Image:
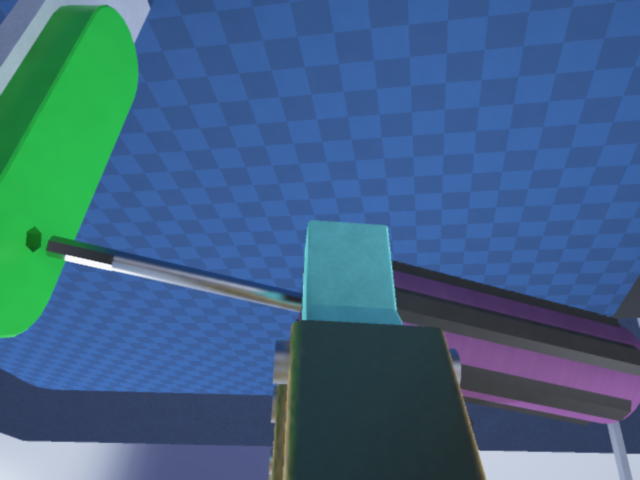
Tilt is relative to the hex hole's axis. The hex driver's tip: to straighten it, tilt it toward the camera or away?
Away, by 20°.

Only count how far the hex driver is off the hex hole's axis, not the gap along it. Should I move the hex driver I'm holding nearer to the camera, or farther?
I should move it nearer.

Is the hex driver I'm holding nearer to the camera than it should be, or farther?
It's farther than it should be.

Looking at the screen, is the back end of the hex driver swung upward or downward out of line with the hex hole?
downward

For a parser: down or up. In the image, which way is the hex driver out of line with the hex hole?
down
